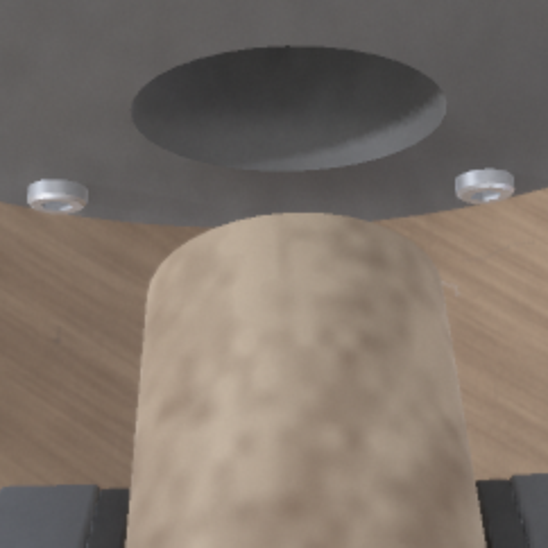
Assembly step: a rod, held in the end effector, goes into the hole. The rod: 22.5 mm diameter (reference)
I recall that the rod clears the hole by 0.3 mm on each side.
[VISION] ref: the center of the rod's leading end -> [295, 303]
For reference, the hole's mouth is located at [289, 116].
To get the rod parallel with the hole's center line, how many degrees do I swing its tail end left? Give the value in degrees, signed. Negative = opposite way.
1
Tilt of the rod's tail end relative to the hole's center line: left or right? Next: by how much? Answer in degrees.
Right, 1°
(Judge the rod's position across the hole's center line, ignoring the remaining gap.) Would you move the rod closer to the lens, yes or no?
Yes
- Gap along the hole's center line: 11.2 mm
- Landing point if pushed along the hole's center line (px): [292, 163]
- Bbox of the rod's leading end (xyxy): [147, 212, 442, 377]
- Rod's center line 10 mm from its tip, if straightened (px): [298, 445]
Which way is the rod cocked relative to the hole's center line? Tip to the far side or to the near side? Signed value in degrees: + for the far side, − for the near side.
19
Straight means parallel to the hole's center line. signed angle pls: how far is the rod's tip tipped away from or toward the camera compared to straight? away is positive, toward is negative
+19°
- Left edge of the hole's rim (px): [132, 120]
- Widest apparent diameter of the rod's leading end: 295 px
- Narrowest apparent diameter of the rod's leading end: 164 px
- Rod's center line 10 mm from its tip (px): [300, 431]
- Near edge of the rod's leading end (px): [292, 212]
